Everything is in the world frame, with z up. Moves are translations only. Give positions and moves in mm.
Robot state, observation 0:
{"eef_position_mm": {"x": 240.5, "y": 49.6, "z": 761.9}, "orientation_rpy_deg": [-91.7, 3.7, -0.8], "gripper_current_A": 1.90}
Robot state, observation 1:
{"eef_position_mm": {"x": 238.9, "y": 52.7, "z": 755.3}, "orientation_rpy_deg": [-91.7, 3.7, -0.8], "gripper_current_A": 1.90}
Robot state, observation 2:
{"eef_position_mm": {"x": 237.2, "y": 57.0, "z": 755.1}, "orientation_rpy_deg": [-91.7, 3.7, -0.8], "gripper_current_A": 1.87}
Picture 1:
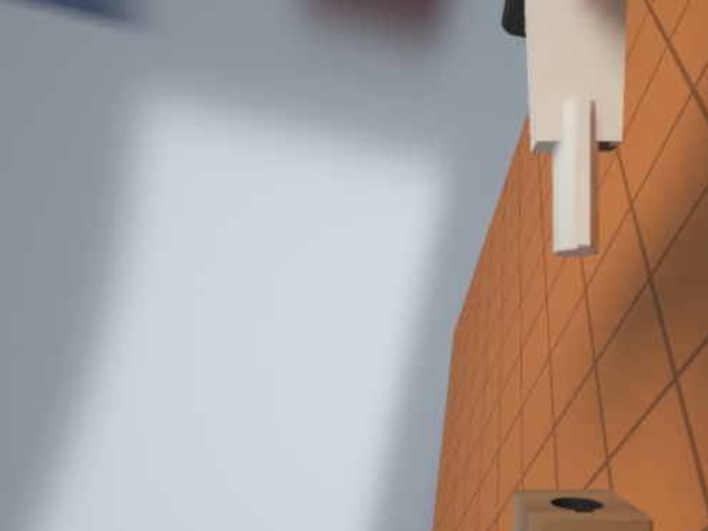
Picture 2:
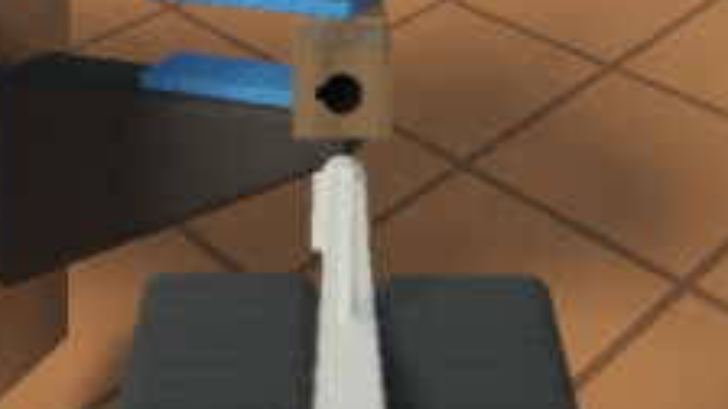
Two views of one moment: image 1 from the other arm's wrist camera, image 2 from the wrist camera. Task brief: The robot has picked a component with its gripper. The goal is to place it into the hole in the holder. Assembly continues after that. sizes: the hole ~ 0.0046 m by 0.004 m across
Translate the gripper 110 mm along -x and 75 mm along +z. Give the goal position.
{"x": 127.2, "y": 57.0, "z": 830.1}
